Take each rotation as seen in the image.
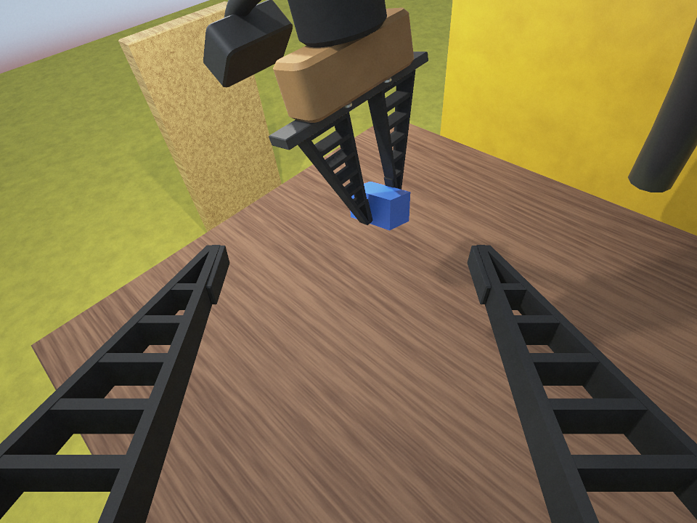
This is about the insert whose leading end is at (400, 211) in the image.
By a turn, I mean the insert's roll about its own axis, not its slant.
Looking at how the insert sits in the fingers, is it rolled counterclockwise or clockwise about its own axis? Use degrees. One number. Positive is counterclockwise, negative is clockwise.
-17.1

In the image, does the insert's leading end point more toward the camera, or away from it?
Toward
